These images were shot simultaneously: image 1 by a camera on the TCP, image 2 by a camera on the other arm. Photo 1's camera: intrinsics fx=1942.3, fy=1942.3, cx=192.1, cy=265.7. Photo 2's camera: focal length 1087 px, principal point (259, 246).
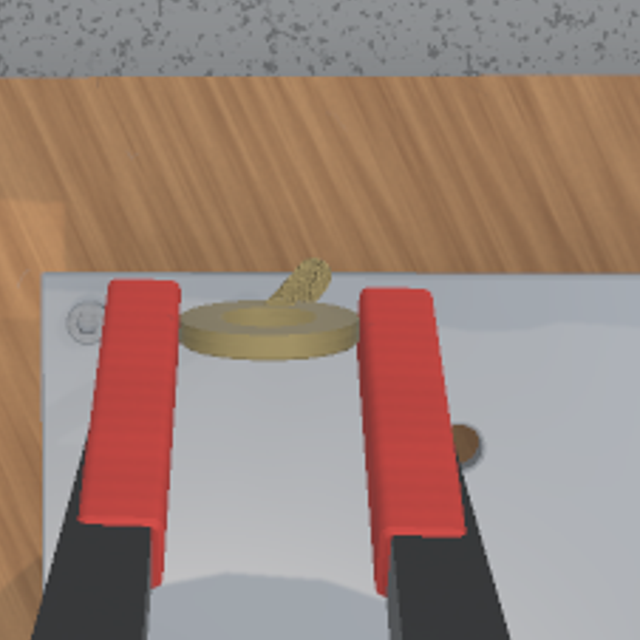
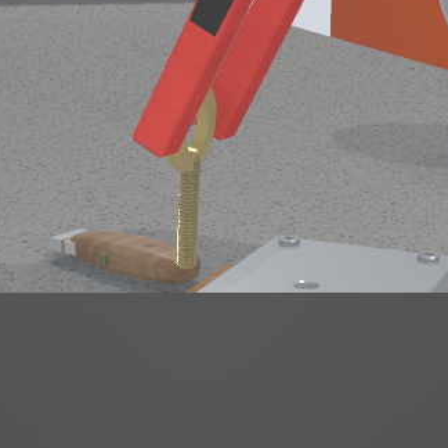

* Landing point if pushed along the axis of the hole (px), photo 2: (187, 296)
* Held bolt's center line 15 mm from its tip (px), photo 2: (189, 196)
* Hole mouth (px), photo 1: (459, 447)
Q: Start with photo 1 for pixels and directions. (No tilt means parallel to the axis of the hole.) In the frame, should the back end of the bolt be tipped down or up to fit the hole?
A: up
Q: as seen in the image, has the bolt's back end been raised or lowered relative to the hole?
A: it's been lowered.
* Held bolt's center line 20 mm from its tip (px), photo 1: (284, 310)
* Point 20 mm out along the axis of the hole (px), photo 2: (307, 191)
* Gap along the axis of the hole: 6.7 mm
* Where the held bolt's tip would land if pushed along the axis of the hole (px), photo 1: (314, 272)
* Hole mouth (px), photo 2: (305, 284)
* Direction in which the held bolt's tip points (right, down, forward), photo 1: [0.21, -0.17, 0.96]
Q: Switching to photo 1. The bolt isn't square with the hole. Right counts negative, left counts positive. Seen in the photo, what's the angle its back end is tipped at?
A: 8°
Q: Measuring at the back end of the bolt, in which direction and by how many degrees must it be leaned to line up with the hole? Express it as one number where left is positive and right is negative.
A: -8°
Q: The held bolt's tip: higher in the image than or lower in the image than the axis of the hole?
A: Higher
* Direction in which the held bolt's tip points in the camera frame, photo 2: [-0.07, 0.89, 0.45]
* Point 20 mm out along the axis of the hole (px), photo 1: (473, 474)
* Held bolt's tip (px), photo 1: (314, 275)
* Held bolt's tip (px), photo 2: (186, 264)
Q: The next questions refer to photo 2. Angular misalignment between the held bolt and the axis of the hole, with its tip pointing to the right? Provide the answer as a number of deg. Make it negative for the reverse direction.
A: -3
